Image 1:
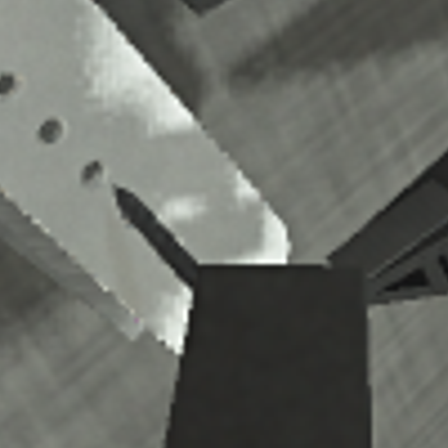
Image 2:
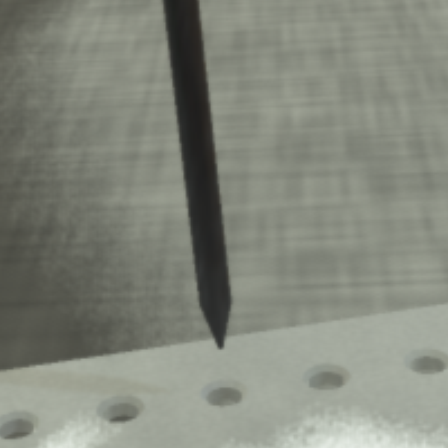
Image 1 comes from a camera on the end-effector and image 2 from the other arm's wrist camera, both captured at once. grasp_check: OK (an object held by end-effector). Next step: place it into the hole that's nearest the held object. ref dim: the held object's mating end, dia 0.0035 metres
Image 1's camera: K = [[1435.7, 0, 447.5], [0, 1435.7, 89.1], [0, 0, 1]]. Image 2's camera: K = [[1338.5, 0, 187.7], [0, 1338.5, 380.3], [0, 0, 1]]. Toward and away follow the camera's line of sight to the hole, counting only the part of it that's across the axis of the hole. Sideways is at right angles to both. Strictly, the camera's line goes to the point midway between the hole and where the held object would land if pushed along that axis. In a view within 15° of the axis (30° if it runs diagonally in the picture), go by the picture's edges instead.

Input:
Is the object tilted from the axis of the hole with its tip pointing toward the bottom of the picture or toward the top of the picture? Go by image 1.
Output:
up
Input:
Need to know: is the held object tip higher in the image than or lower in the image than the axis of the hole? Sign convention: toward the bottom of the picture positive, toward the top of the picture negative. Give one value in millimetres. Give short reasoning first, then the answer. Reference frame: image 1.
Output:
Tip at (114, 186), hole at (94, 174)
Gap along the axis ≈ 5.8 mm
Pushed straight in, it lands at (95, 174)
Its miss has a component of 0.5 px toward the top of the picture
Scale that way ≈ 6.3 px/mm
Offset = 0.5 / 6.3 = 0.1 mm
Final answer: -0.1
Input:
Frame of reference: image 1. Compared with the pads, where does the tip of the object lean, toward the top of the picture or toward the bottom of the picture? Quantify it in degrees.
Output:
6 degrees up
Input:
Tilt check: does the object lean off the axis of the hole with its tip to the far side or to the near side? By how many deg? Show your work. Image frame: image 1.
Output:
Tip at (114, 186)
20 mm back along its center line: (170, 250)
If it were straight, that would be at (185, 233)
The difference has a component of 1.5 px to the near side
At about 4.98 px/mm, that's 1.5 / 4.98 = 0.3 mm
Its back end leans asin(0.3 / 20) = 1° that way, so its tip points to the far side
Final answer: 1 degree to the far side
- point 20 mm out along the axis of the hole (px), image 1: (163, 219)
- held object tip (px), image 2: (220, 348)
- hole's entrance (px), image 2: (224, 392)
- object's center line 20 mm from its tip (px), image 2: (199, 167)
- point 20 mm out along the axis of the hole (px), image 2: (211, 229)
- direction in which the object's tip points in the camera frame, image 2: [0.12, 0.91, 0.40]
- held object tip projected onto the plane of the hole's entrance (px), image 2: (224, 393)
